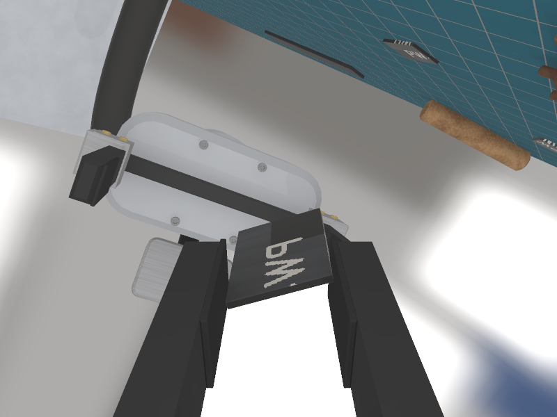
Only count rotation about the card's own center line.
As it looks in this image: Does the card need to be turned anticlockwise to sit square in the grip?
No
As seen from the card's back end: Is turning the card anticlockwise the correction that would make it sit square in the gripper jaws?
No
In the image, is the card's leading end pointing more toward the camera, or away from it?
Away
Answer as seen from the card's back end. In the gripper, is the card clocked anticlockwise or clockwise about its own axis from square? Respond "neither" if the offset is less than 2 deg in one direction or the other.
Anticlockwise
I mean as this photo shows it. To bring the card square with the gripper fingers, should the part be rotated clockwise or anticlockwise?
Clockwise
